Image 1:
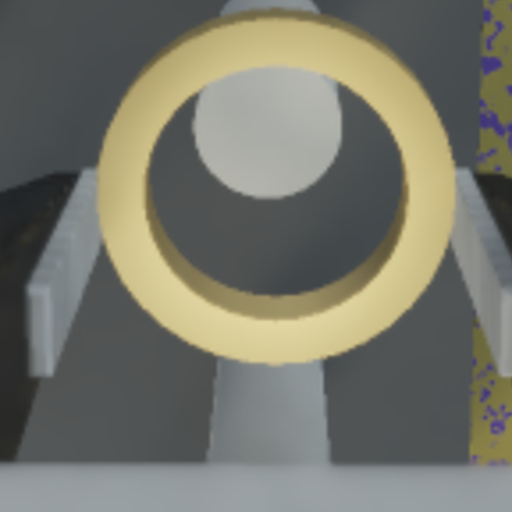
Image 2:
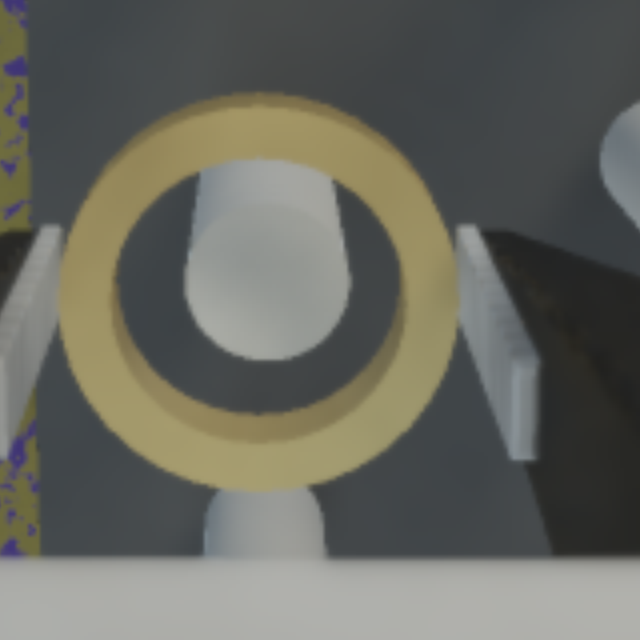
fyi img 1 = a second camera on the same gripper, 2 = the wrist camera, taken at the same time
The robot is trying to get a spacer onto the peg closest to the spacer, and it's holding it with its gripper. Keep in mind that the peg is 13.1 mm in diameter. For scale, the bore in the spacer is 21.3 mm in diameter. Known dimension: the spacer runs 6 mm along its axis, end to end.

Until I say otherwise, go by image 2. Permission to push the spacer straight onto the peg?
Yes. It's lined up and straight, so slide it straight on.
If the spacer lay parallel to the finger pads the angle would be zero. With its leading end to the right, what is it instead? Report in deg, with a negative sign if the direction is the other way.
0.0
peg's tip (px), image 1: x=268, y=126
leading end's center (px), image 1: x=276, y=176
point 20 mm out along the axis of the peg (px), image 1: x=266, y=189
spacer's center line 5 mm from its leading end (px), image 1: x=276, y=193
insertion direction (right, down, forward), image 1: [0.01, -0.20, 0.98]
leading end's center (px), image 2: x=258, y=281
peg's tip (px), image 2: x=267, y=282
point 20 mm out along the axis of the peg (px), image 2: x=268, y=369
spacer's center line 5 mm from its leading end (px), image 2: x=258, y=301
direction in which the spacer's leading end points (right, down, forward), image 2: [0.01, -0.19, 0.98]
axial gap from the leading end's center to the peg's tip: 7.6 mm
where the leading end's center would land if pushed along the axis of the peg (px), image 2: x=258, y=252
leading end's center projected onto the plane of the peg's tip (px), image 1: x=276, y=153
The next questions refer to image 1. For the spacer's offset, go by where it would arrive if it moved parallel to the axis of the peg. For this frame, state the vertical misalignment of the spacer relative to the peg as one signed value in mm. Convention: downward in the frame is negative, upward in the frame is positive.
-2.4 mm
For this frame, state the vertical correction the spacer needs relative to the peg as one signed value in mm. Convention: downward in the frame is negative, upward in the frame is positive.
+2.4 mm
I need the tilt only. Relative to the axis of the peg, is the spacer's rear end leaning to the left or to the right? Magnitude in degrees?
0.0°
